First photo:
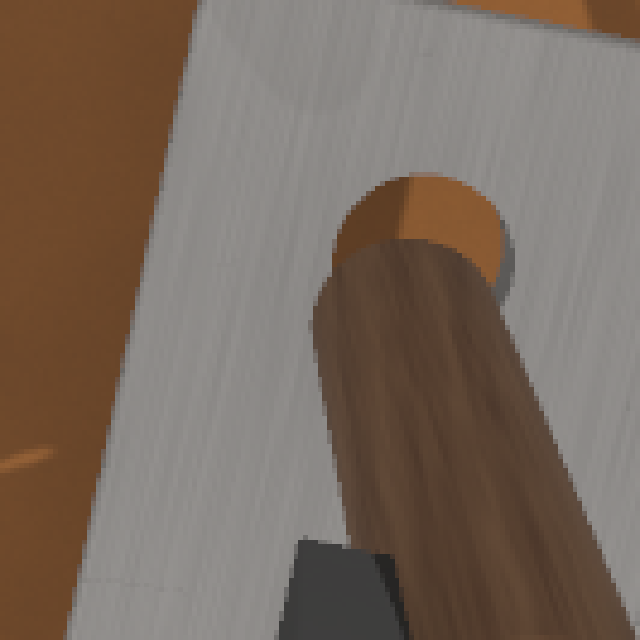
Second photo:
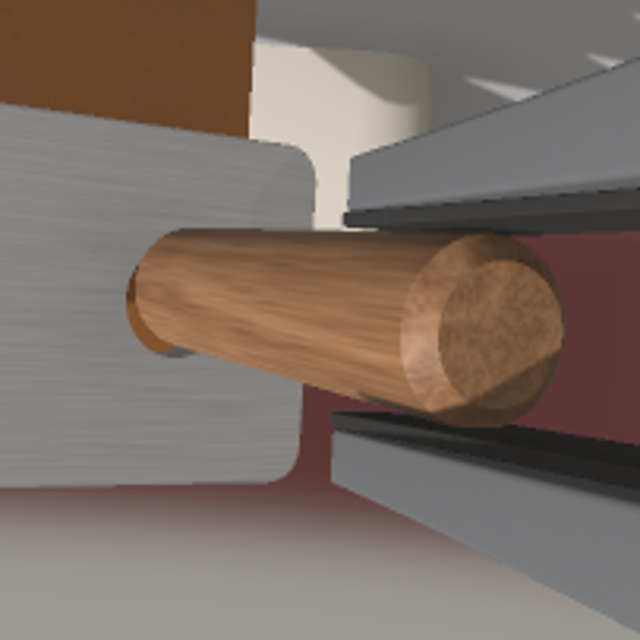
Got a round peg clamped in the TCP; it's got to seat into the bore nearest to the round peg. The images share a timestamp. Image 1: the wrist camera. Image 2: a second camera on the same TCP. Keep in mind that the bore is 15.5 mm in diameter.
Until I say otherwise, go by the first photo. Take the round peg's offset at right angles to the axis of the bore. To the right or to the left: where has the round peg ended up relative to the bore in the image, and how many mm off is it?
To the left, 2 mm
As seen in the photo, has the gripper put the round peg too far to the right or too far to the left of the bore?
It has put it too far to the left.
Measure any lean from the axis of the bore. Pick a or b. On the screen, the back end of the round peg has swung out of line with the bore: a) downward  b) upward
a
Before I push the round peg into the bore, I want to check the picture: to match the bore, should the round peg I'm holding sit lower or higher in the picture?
higher
